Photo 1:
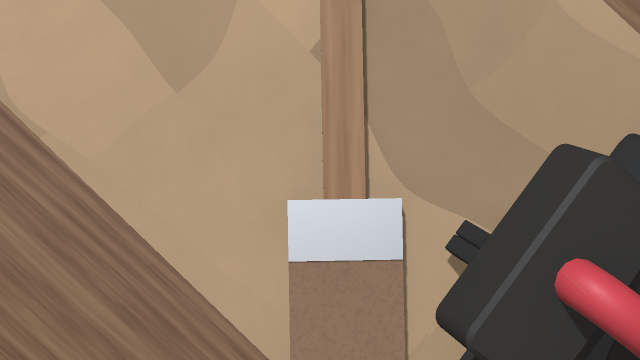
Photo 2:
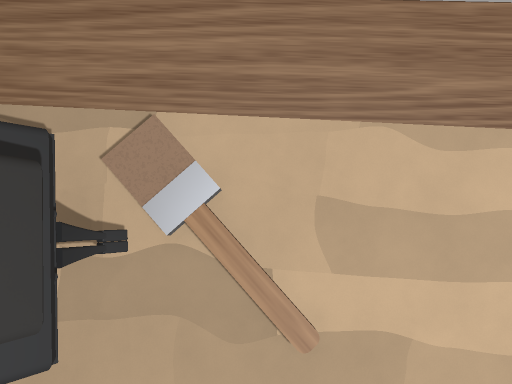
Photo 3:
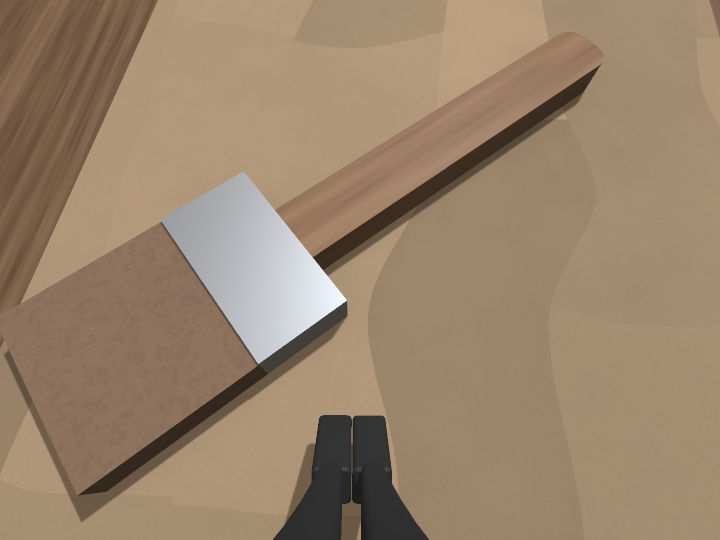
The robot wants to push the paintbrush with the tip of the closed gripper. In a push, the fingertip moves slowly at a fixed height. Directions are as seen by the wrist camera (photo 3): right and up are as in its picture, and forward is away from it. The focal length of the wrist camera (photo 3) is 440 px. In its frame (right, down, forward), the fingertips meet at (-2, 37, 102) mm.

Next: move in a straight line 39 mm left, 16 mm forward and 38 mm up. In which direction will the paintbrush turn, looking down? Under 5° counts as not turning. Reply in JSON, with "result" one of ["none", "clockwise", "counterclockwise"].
{"result": "clockwise"}
